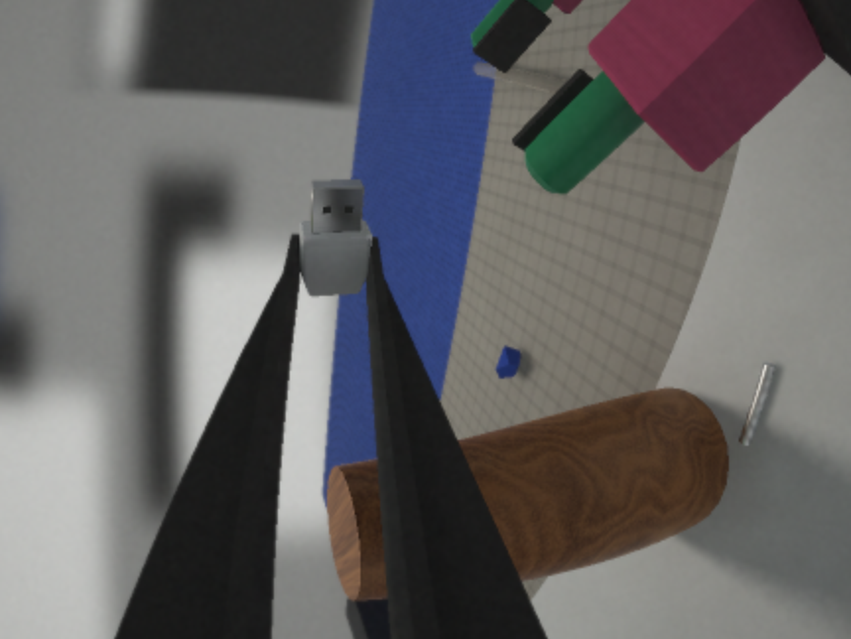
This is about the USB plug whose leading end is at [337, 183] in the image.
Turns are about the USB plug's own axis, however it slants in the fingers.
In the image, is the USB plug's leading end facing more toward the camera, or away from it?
Toward
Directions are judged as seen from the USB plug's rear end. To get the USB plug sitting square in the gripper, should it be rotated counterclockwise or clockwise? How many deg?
Counterclockwise, 10 degrees
